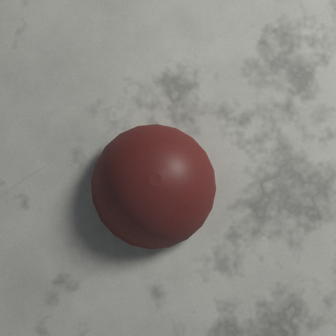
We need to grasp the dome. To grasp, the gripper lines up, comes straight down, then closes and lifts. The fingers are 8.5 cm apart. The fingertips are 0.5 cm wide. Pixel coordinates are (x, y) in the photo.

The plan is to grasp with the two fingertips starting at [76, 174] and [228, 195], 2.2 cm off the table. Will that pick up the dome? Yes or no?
No
